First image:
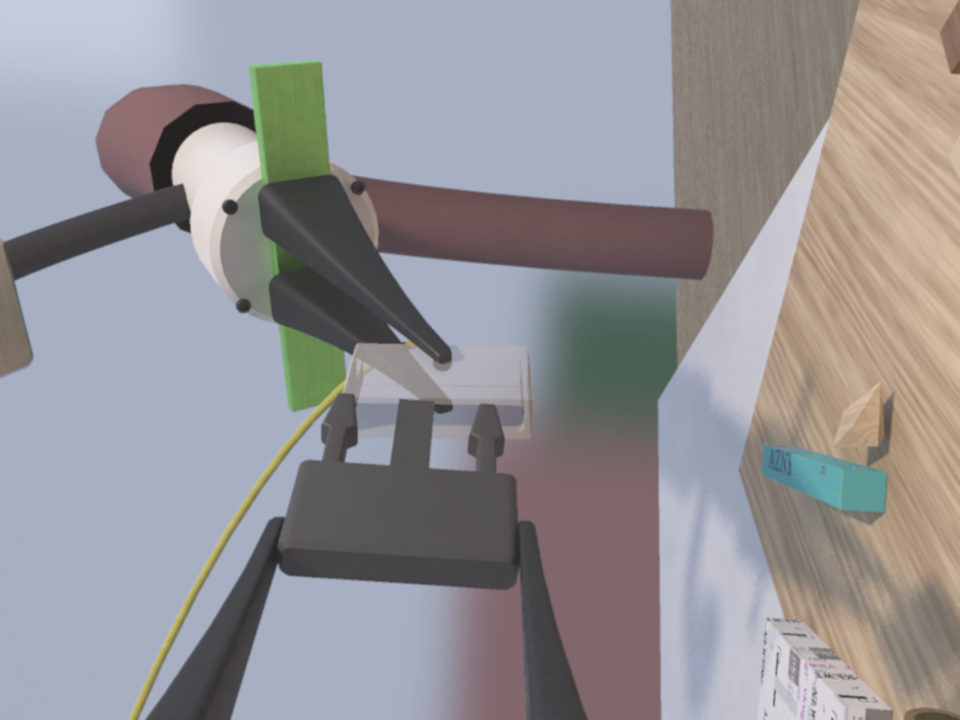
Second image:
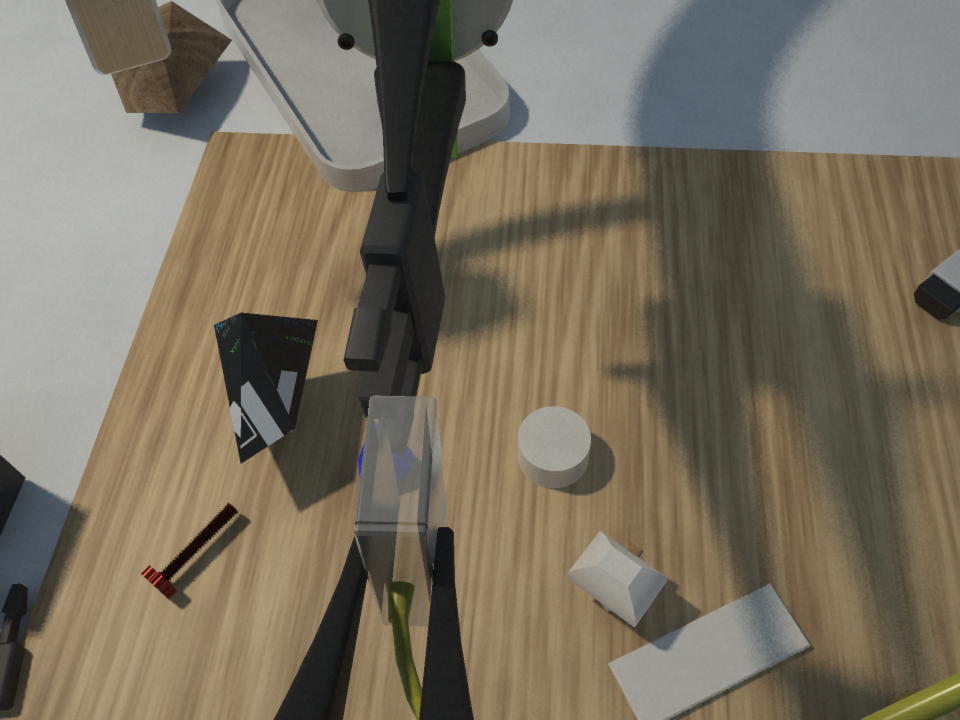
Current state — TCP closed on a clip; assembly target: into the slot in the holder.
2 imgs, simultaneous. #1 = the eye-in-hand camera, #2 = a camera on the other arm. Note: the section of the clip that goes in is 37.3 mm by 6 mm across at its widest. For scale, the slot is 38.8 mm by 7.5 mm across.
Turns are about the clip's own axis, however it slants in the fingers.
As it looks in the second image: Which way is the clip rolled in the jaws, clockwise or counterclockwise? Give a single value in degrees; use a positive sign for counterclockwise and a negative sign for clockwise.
+4
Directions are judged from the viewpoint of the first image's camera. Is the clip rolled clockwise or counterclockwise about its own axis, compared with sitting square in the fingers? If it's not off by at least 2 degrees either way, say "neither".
Clockwise
